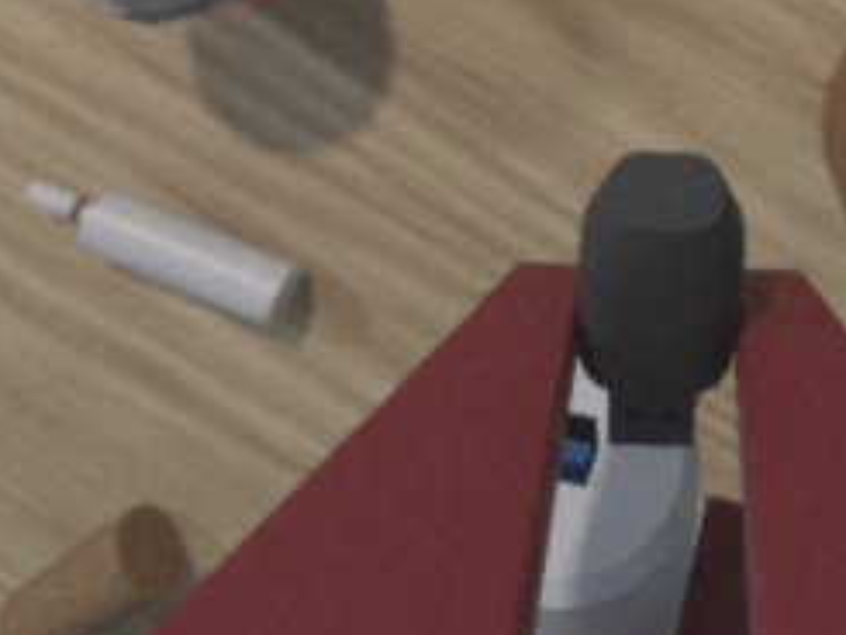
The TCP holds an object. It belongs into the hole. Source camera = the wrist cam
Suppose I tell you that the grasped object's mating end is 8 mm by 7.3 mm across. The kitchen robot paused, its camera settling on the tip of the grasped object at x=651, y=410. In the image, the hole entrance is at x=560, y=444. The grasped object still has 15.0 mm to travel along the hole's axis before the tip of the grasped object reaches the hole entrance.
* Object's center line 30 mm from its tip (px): x=664, y=213

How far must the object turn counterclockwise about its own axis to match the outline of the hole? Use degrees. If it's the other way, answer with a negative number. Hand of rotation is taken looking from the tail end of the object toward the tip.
-12.9

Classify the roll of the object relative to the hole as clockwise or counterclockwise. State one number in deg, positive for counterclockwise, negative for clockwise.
12.9

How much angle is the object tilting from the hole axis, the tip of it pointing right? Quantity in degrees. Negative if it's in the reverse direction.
-0.7
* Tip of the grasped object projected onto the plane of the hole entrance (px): x=648, y=489

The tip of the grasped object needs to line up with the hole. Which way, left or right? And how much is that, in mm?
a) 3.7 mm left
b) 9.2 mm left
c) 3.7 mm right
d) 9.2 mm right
b

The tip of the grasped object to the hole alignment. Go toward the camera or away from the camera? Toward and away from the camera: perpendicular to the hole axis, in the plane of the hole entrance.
Away
